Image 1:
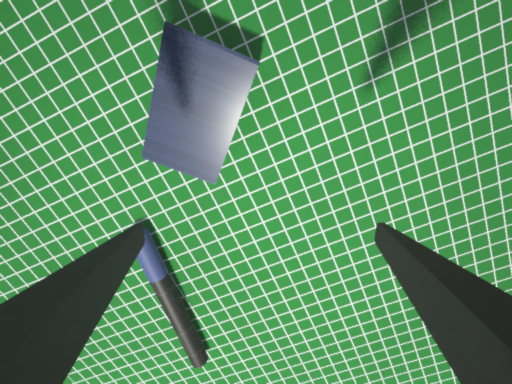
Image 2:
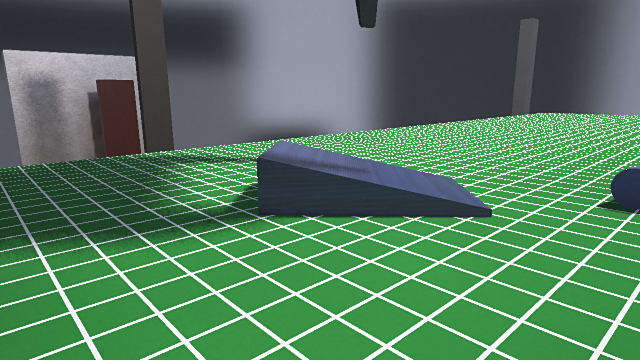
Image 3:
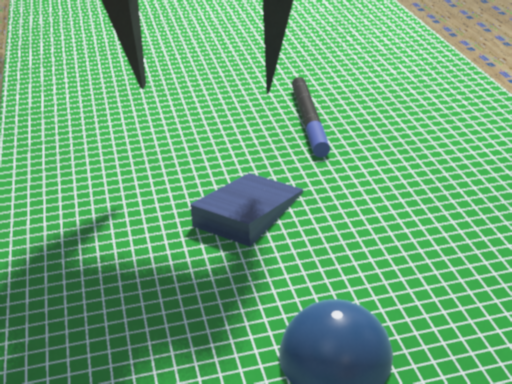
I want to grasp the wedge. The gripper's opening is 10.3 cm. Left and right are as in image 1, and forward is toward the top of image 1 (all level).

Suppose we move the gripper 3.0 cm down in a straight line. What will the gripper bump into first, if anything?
Nothing
